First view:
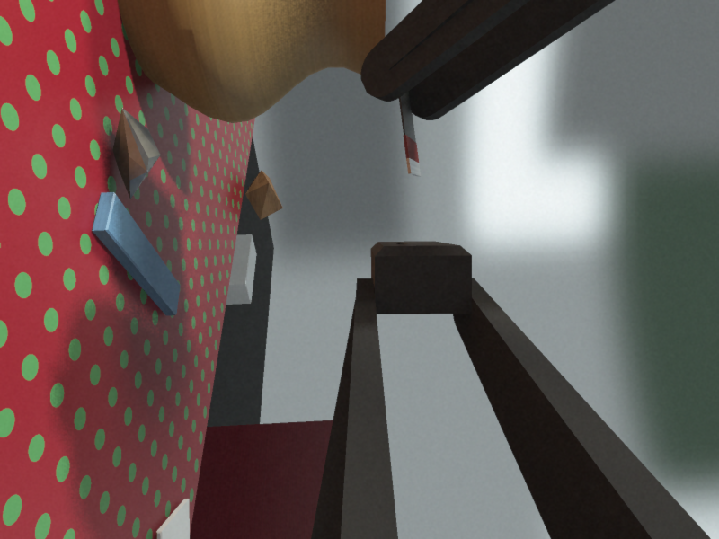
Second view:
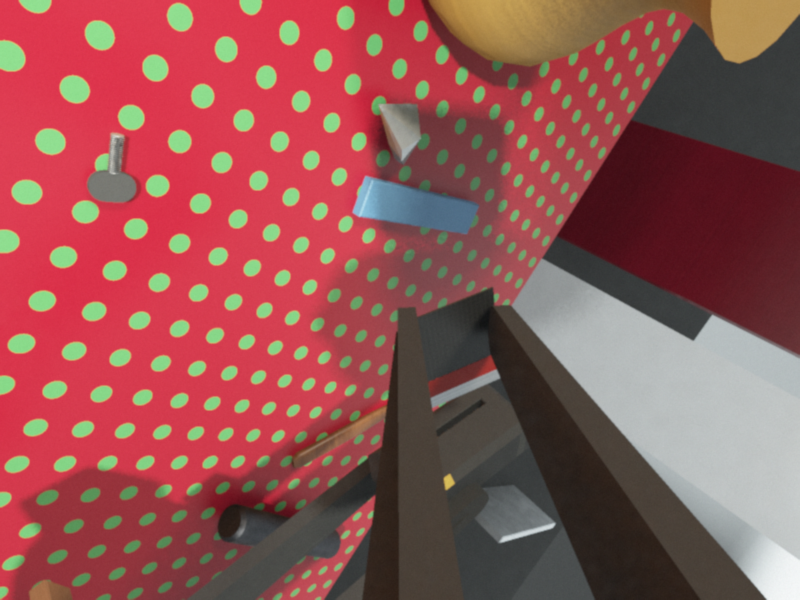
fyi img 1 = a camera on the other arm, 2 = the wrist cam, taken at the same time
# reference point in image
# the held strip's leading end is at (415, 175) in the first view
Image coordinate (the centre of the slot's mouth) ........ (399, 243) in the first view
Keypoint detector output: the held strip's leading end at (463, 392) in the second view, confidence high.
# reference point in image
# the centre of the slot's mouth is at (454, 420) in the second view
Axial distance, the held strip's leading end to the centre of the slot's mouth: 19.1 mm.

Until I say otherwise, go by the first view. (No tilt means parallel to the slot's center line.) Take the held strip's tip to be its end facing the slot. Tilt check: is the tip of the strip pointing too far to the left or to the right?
right
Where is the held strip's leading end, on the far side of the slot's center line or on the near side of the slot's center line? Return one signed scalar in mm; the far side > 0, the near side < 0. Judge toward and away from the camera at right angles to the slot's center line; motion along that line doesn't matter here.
-0.3
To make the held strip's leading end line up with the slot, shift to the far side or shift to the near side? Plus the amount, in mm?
Far side, 0.3 mm
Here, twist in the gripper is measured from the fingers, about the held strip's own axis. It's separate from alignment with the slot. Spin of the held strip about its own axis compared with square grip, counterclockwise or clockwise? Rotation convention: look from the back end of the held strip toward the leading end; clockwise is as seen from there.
Counterclockwise
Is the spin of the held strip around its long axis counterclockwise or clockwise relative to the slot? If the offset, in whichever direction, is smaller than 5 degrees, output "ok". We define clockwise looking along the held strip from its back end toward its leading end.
Clockwise
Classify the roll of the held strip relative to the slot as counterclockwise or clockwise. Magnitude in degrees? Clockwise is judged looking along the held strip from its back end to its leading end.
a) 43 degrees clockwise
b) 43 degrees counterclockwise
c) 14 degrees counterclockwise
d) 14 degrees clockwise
d
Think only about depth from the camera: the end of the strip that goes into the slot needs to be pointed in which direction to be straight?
Toward the camera
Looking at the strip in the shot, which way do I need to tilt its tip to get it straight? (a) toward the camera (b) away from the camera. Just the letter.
a
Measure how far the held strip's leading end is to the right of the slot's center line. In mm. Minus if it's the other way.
+4.4
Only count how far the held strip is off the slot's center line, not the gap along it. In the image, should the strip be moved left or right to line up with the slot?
Left
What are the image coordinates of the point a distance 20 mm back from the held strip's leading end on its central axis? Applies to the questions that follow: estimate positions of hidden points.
(405, 103)
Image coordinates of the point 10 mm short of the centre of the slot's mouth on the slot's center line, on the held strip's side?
(399, 208)
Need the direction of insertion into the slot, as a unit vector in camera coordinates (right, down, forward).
[0.01, 1.00, 0.08]
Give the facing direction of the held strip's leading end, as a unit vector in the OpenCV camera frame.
[0.15, 0.98, 0.11]
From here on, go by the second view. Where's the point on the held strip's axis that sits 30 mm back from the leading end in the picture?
(452, 310)
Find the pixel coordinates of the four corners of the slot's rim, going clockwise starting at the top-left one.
(421, 439), (480, 398), (485, 402), (425, 444)
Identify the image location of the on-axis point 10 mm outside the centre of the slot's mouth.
(454, 401)
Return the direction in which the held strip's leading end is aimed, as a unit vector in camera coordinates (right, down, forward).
[0.18, 0.77, 0.61]
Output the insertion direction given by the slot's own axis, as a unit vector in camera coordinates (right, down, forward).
[0.07, 0.73, 0.68]
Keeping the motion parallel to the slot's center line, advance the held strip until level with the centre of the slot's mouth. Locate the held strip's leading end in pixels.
(462, 431)
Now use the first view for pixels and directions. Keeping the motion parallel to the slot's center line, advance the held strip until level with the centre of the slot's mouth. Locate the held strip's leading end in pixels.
(415, 242)
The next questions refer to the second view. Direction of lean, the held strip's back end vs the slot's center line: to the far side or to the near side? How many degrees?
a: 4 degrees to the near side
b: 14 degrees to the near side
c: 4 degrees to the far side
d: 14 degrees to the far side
c
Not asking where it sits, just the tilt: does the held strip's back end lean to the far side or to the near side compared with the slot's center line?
Far side
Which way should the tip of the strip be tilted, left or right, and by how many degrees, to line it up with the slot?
Left, 7 degrees
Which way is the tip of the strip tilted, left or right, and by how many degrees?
Right, 7 degrees
